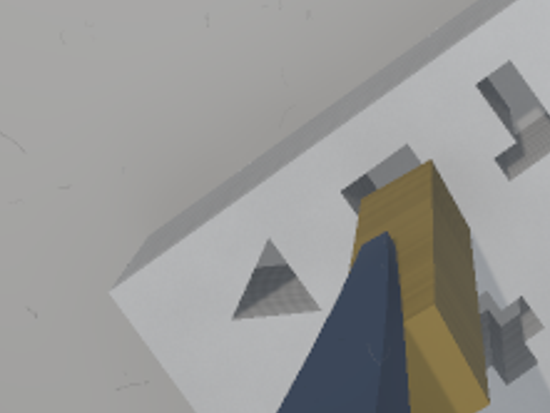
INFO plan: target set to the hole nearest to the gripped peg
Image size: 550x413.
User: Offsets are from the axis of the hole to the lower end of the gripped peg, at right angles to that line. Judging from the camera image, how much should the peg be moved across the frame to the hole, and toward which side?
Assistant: 5 mm toward the left

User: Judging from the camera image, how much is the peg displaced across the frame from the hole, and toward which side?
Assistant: 5 mm toward the right

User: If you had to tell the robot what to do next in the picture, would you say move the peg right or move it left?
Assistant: I'd say move it left.

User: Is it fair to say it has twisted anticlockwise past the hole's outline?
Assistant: No

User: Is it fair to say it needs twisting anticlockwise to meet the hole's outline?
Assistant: Yes

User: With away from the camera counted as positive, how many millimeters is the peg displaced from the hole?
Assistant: 2 mm

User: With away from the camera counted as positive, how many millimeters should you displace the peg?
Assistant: -2 mm

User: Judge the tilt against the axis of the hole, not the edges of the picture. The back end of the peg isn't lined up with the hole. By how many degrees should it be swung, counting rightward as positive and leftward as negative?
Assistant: -2°

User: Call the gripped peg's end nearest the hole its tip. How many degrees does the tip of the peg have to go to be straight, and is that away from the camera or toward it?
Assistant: 2°, toward the camera

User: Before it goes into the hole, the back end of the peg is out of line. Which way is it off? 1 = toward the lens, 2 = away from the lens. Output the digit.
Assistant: 1

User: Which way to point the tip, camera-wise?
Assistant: Toward the camera.
